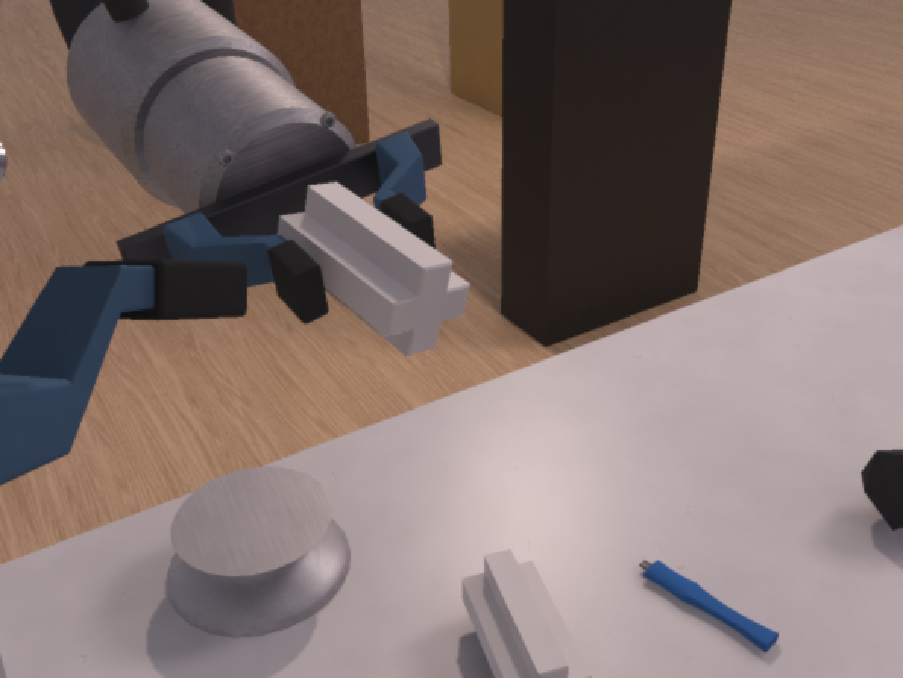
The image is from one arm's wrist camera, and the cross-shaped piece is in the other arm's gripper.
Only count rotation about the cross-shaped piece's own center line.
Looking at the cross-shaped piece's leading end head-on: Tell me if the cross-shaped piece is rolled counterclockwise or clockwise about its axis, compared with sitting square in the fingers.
clockwise
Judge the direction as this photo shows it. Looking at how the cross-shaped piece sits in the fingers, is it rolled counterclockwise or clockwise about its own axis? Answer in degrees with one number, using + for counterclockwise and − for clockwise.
-18.1
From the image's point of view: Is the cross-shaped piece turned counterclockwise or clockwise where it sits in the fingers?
clockwise
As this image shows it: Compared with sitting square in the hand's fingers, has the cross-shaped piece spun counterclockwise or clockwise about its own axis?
clockwise
